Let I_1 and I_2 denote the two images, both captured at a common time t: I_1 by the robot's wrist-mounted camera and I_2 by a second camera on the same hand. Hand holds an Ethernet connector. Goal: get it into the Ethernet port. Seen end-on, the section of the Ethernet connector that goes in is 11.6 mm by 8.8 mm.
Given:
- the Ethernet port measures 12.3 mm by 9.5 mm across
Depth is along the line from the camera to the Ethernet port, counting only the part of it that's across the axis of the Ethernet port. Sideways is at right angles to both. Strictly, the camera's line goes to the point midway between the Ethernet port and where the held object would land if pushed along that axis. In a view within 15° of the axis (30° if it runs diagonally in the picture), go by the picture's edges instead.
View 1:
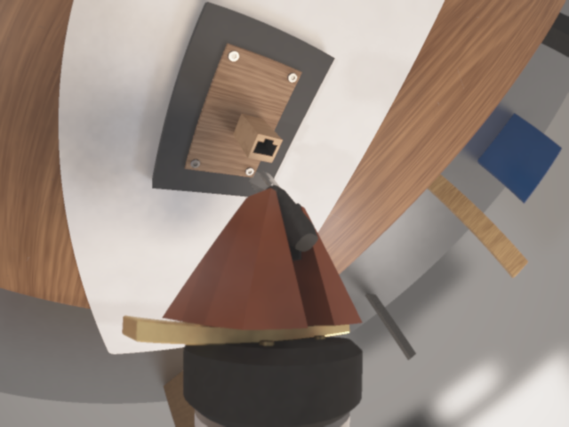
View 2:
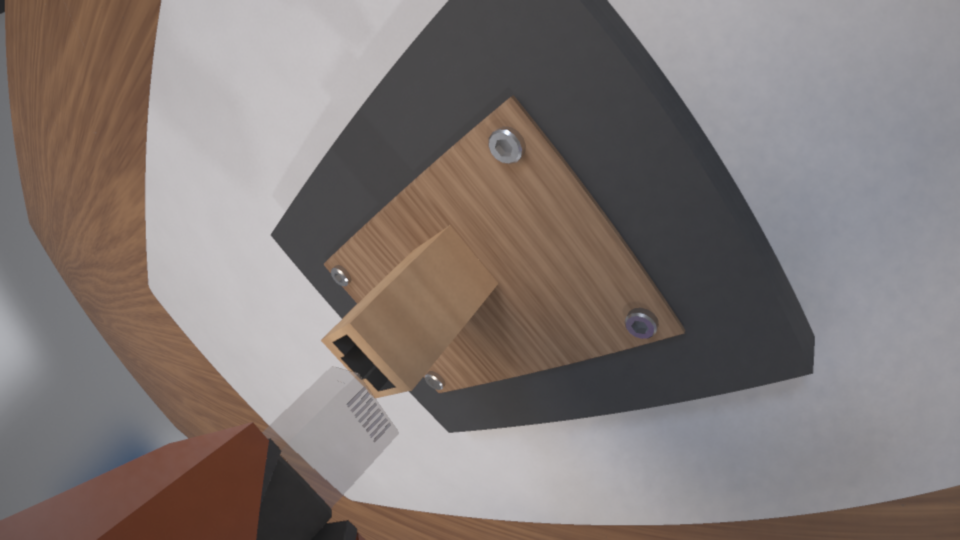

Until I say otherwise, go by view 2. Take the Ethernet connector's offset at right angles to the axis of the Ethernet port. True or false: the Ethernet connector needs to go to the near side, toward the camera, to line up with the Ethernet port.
False
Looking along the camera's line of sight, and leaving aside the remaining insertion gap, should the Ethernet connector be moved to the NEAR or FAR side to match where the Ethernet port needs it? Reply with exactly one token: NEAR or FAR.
FAR
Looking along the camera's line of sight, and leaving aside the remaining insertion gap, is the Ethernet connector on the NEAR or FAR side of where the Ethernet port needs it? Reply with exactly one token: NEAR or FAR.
NEAR
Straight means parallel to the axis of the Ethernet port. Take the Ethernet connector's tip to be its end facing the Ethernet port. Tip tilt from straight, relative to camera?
2° toward the camera.
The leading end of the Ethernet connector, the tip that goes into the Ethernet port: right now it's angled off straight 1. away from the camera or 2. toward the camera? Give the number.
2
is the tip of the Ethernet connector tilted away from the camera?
no
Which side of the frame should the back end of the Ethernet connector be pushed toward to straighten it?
Right
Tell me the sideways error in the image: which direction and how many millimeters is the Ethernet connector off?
Right, 3.9 mm
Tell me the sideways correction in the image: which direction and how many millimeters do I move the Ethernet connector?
Left, 3.9 mm
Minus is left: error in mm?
3.9 mm
